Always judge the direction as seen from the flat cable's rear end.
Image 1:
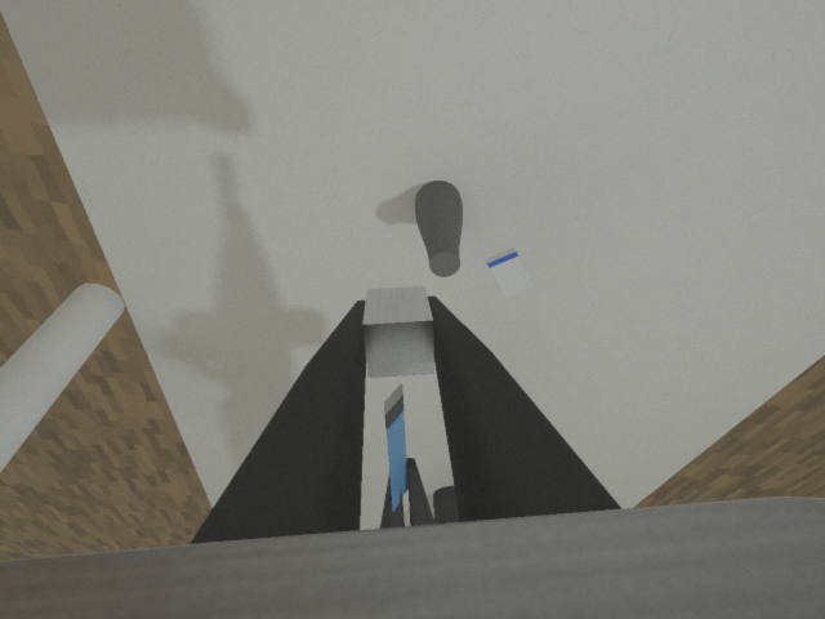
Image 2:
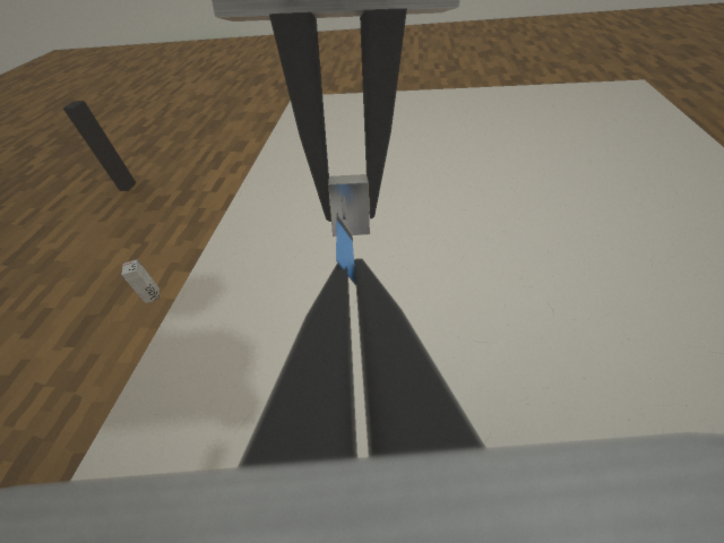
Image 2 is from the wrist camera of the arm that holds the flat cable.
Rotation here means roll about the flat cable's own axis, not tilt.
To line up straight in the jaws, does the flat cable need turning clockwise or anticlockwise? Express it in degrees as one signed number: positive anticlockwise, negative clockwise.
-31
